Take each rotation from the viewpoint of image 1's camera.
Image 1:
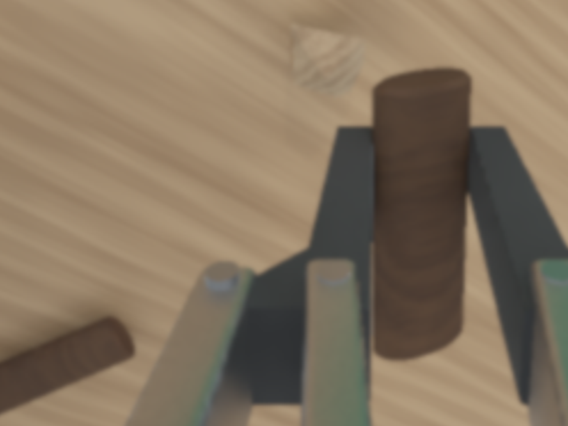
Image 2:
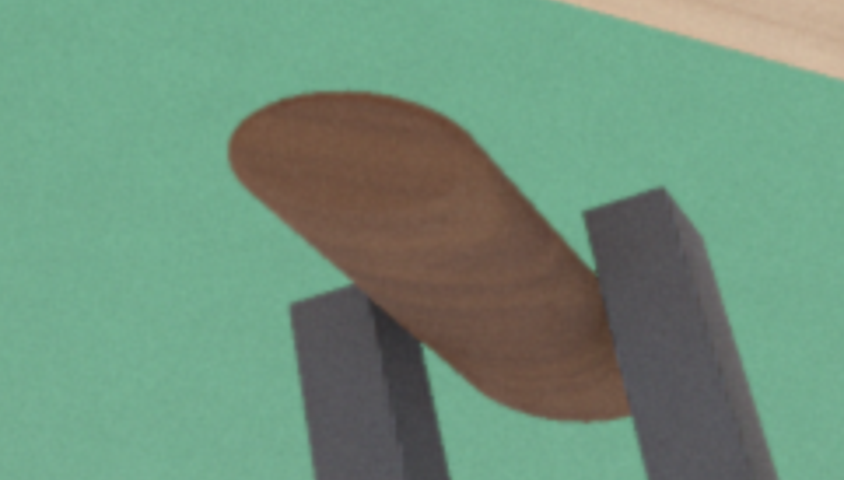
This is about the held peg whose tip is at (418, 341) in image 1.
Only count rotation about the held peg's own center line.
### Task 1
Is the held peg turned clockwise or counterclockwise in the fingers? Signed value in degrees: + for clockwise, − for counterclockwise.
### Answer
-26.3
